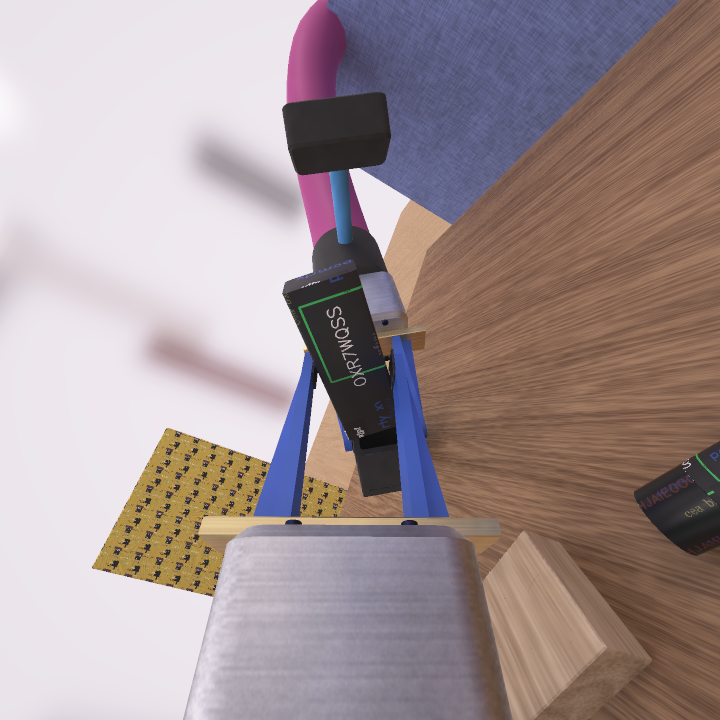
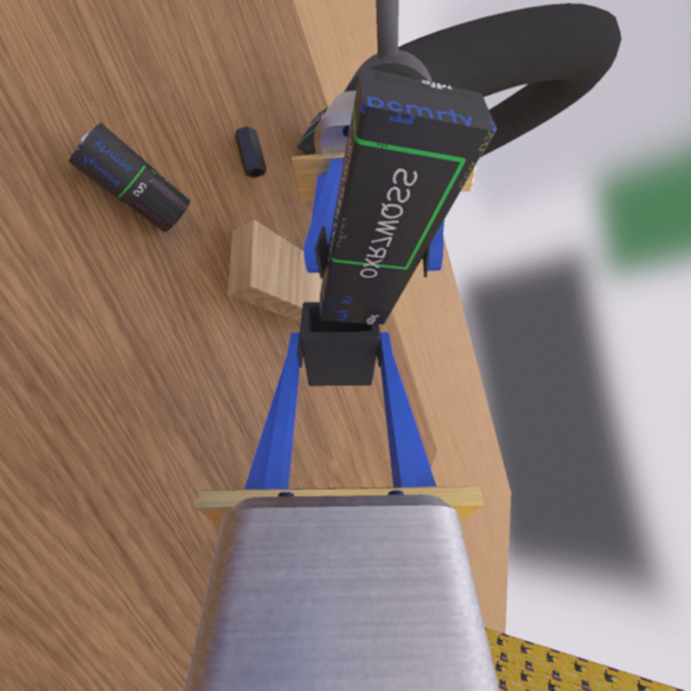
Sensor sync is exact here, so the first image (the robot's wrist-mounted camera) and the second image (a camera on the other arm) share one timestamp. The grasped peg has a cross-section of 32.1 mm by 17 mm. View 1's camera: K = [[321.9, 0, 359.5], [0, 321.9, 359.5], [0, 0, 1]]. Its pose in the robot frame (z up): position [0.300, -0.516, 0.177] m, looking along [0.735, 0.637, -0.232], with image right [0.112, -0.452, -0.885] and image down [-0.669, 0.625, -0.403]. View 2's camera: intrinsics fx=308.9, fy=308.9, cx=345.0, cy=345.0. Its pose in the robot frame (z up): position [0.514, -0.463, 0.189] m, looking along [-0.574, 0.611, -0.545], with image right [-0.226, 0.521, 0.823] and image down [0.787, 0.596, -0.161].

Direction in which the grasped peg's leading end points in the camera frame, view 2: [-0.18, 0.44, 0.88]
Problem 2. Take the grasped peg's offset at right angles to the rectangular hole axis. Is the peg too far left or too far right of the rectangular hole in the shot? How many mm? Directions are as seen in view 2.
Right, 6.2 mm
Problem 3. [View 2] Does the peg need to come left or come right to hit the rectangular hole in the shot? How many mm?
Left, 6.2 mm
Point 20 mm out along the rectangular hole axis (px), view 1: (384, 410)
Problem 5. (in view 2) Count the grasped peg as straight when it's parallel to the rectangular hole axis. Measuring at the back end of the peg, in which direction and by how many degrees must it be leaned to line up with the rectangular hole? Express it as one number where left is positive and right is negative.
+10°
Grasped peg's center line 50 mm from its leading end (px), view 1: (346, 350)
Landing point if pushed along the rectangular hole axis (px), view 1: (375, 432)
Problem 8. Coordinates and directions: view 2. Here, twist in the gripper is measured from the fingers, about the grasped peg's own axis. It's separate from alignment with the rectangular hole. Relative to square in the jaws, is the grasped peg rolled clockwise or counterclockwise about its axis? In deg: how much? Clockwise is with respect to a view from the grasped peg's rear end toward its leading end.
Counterclockwise, 7°
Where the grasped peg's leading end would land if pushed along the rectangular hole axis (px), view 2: (351, 320)
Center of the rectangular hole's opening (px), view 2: (339, 318)
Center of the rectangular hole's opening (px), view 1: (385, 432)
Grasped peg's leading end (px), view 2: (352, 307)
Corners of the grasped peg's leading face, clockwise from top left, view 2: (319, 290), (382, 296), (385, 325), (319, 320)
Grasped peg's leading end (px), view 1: (373, 422)
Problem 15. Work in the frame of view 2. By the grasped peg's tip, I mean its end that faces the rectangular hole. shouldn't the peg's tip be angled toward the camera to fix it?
yes
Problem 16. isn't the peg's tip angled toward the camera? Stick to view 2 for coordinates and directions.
no
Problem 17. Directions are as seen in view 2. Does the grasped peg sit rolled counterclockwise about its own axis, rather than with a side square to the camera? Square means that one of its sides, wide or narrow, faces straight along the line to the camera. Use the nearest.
Yes
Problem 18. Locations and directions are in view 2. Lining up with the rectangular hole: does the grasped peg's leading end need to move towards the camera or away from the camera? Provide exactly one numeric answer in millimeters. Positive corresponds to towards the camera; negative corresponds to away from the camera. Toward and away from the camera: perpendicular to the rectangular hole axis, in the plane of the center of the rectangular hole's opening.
-1.3
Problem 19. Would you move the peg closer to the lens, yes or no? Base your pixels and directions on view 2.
No
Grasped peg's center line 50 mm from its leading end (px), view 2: (381, 227)
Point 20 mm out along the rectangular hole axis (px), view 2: (339, 290)
